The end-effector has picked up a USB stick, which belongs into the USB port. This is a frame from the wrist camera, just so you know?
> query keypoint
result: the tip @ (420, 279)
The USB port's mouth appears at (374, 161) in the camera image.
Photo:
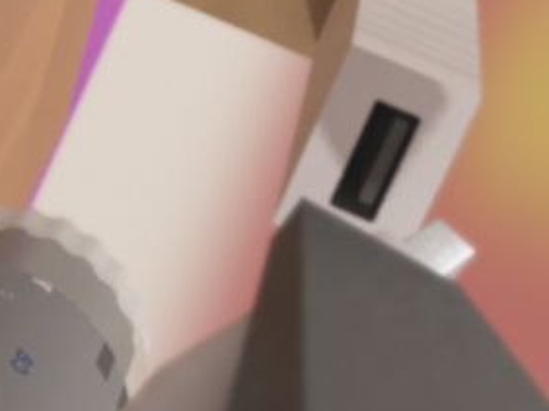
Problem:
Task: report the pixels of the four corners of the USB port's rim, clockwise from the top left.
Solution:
(375, 97), (423, 118), (373, 224), (327, 204)

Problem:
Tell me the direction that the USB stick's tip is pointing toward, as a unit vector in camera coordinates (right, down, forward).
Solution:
[0.50, -0.02, 0.86]

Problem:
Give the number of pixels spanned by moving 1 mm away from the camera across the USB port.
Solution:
9.5

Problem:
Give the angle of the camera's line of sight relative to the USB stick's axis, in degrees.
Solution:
29

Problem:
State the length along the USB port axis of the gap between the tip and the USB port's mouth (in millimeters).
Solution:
9

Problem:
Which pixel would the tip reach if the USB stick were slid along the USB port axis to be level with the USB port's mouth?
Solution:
(422, 232)

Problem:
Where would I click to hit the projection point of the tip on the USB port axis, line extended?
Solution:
(369, 205)

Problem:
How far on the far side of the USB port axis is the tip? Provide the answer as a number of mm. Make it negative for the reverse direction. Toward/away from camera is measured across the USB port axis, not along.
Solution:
7

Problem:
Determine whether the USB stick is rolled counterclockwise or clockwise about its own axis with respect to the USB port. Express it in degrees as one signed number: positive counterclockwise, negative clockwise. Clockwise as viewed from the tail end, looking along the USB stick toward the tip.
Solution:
-11

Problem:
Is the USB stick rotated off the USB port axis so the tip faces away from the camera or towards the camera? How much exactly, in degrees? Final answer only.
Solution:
10 deg away

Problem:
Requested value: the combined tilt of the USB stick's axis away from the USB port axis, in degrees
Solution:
24
